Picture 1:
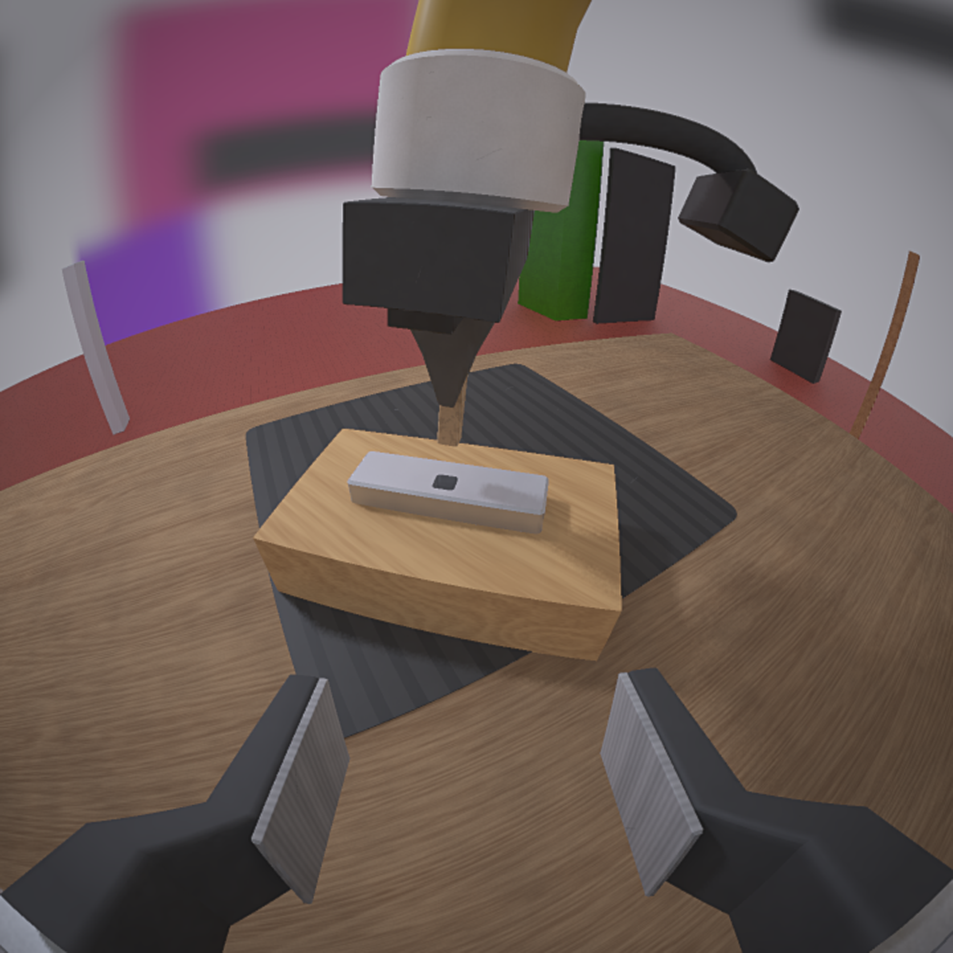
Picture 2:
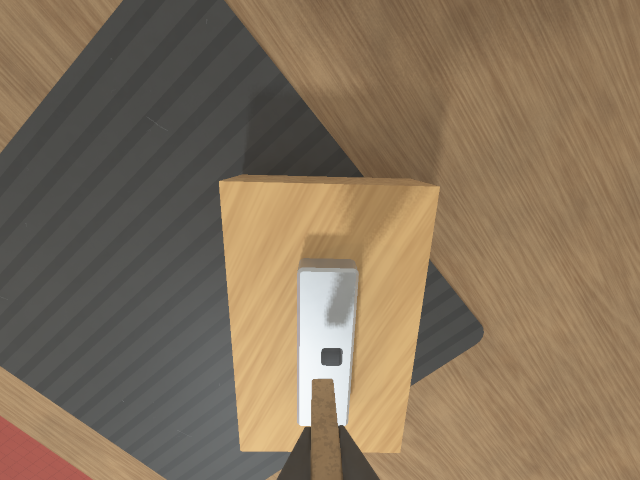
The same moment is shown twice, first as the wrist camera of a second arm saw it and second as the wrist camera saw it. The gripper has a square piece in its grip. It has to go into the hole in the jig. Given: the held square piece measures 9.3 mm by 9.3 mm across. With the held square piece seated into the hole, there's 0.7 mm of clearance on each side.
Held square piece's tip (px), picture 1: [449, 439]
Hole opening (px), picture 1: [445, 482]
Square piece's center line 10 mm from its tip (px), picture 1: [450, 420]
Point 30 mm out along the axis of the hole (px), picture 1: [443, 425]
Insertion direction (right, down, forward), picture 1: [-0.02, 0.79, 0.61]
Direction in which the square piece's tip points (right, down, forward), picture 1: [-0.11, 0.77, 0.63]
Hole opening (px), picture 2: [331, 356]
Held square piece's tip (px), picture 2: [322, 388]
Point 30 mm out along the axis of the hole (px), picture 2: [335, 410]
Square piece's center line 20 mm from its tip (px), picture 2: [324, 429]
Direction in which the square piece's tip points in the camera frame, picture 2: [-0.02, -0.21, 0.98]
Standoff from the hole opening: 20 mm
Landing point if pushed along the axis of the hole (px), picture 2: [321, 355]
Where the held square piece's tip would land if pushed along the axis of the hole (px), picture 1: [450, 476]
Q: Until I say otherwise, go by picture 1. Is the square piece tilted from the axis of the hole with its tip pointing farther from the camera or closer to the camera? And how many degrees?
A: 2 degrees farther
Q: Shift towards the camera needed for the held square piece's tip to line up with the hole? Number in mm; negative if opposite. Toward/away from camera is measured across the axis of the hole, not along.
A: 4
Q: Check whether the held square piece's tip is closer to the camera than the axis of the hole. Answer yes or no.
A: No
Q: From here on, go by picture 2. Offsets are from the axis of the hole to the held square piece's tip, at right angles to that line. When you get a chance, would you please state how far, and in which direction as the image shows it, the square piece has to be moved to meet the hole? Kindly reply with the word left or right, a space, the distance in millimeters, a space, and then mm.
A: right 5 mm
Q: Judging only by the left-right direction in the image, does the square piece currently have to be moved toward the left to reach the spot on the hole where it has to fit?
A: No
